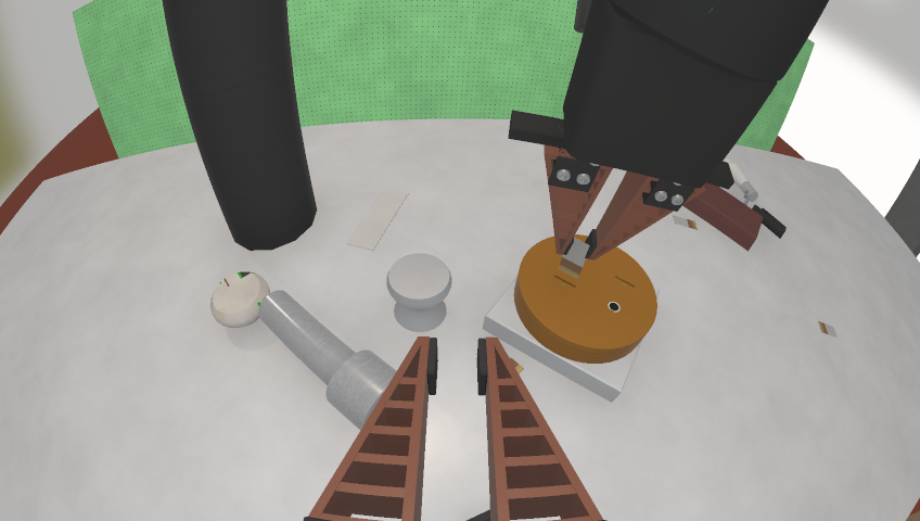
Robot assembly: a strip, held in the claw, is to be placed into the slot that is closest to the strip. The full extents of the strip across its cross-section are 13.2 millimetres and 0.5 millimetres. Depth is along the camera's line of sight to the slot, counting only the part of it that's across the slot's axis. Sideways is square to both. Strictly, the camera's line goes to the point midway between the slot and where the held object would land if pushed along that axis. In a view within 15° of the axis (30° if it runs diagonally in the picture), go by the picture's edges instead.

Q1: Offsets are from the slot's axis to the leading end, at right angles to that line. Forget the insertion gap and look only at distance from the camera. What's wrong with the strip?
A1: Too far from the camera.
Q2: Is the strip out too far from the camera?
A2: Yes
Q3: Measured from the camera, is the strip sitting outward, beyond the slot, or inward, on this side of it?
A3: Outward
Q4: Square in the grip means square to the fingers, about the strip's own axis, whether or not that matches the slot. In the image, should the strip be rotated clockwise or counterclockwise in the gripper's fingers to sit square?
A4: counterclockwise
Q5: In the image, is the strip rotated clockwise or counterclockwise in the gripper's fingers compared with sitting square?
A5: clockwise
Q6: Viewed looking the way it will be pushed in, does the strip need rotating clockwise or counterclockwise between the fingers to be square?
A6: counterclockwise
